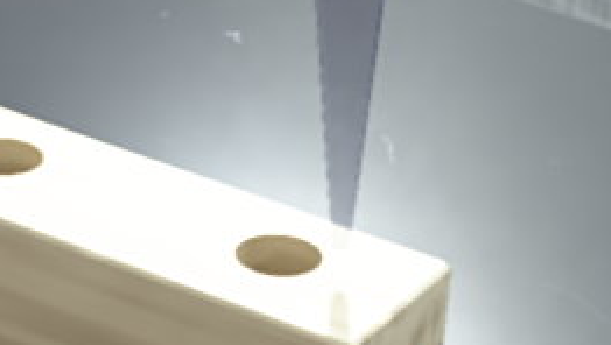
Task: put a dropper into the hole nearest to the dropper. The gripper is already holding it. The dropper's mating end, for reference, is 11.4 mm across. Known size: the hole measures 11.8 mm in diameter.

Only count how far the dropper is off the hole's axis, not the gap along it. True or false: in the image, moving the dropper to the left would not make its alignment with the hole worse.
True

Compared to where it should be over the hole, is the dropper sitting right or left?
right

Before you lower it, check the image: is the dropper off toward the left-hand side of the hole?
No

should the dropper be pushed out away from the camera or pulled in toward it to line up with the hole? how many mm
pushed out away from the camera, 3.2 mm

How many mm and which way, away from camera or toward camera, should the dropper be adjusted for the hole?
3.2 mm away from the camera.

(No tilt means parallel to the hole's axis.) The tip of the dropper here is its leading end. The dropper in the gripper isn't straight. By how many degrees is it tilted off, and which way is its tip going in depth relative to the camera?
3°, tip toward the camera

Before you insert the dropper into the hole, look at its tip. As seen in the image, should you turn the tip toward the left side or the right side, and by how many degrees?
The left side, 2 degrees
